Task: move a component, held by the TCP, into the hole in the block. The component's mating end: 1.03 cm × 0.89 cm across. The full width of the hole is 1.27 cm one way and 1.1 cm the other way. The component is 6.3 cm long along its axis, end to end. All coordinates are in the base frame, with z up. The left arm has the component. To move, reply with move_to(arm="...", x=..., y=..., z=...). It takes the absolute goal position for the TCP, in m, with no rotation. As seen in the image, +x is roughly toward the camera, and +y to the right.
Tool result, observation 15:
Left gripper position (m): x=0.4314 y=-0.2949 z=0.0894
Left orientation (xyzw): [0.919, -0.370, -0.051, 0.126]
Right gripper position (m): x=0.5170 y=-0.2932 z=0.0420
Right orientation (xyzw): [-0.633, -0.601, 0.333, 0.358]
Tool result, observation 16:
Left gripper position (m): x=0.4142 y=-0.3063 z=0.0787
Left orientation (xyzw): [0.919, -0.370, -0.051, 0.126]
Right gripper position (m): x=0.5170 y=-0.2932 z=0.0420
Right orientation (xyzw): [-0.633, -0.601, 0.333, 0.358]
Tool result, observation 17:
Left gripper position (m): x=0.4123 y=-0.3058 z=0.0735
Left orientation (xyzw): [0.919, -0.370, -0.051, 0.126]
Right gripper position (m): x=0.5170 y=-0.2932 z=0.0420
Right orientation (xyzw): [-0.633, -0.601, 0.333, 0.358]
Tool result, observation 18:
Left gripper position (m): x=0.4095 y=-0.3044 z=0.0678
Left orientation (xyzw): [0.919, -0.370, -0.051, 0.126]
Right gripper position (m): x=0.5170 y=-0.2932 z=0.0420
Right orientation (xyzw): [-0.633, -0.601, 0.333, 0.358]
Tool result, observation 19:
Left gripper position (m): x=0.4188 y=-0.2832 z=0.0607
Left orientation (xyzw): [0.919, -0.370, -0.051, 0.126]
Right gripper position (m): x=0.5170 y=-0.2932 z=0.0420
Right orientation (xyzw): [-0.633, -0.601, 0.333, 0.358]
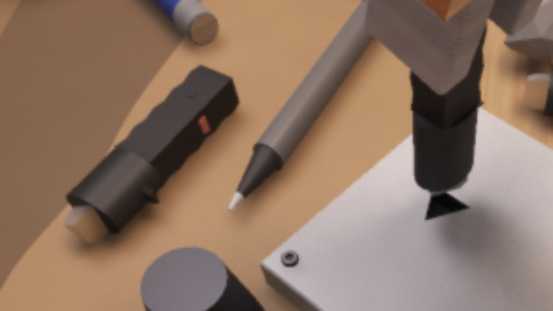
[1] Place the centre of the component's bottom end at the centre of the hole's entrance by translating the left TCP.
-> move_to(arm="left", x=0.4188, y=-0.2832, z=0.0541)
